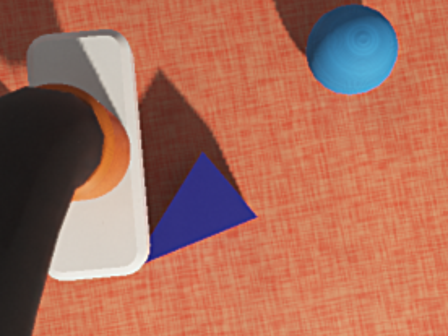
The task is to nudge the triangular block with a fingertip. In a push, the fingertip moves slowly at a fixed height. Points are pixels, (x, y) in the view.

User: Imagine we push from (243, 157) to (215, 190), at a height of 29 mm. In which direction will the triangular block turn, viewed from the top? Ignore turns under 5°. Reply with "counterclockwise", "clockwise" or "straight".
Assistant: straight
